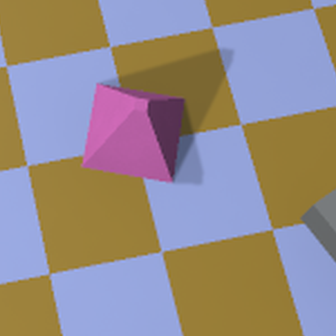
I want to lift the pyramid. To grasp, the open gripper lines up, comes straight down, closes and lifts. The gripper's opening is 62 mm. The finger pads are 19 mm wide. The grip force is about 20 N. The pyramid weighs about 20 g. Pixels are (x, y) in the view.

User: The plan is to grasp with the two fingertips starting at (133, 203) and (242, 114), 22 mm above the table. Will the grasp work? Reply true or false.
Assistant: false
